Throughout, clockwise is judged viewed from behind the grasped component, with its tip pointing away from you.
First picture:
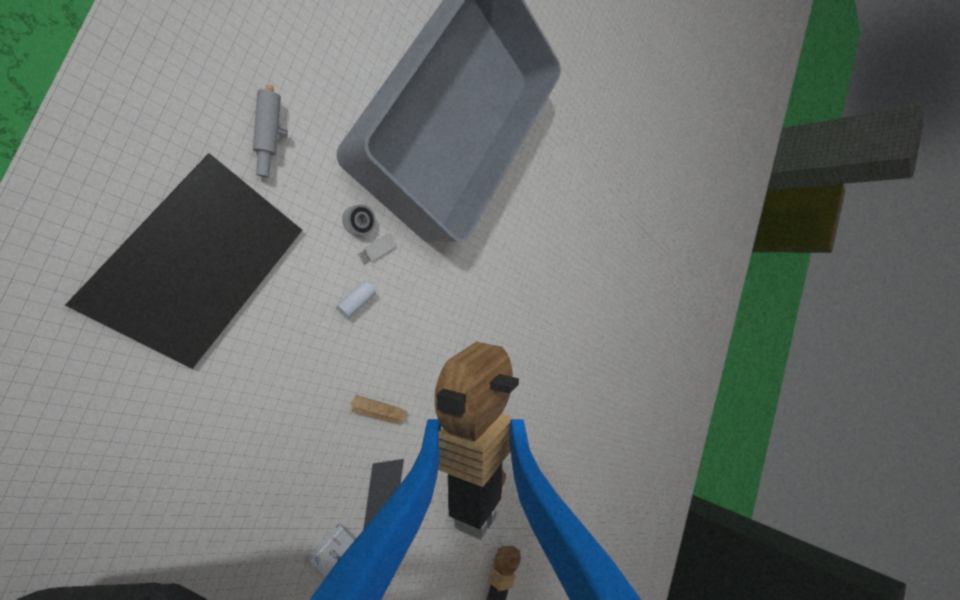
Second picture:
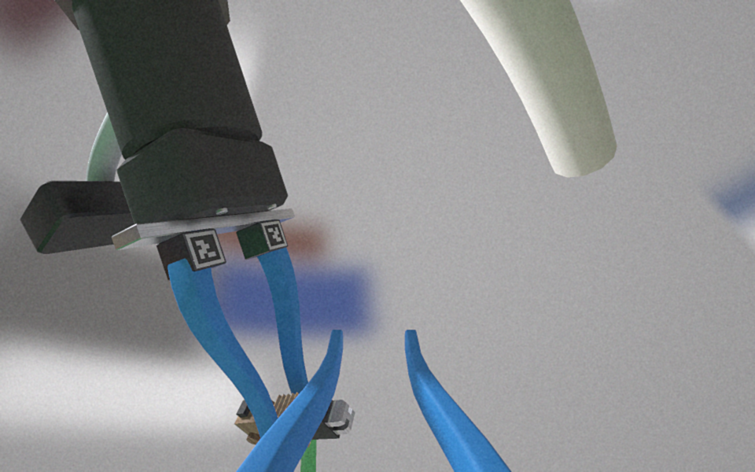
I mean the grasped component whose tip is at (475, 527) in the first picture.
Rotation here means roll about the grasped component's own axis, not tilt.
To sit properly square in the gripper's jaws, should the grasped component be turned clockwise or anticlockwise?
anticlockwise
